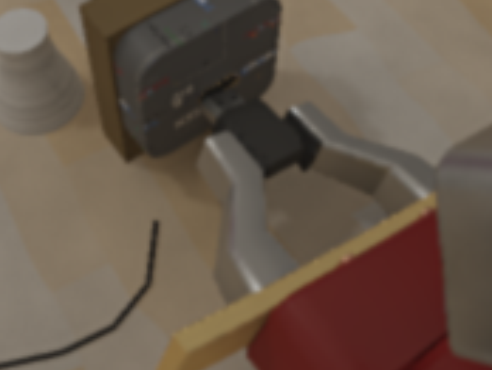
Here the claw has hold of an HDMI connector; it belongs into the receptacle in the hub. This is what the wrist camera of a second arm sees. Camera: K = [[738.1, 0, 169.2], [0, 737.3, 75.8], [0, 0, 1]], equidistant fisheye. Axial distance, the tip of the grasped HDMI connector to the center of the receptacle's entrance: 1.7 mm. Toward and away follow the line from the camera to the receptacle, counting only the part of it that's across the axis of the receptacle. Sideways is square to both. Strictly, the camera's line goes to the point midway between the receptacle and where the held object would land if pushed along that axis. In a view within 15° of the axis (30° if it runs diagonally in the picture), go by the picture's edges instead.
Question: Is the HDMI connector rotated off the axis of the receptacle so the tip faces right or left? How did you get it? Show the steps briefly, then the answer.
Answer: Tip at (217, 97)
30 mm back along its center line: (281, 158)
If it were straight, that would be at (277, 161)
The difference has a component of 5.0 px right
At about 3.36 px/mm, that's 5.0 / 3.36 = 1.5 mm
Its rear end leans asin(1.5 / 30) = 3° that way, so its tip points left
Final answer: Left
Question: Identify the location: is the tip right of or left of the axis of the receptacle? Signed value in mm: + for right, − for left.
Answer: -2.5
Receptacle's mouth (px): (218, 87)
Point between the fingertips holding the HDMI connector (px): (256, 133)
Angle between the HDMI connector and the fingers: 4 degrees
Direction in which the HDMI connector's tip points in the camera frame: [-0.61, -0.60, 0.52]
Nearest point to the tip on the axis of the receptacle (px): (222, 91)
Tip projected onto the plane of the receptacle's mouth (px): (213, 93)
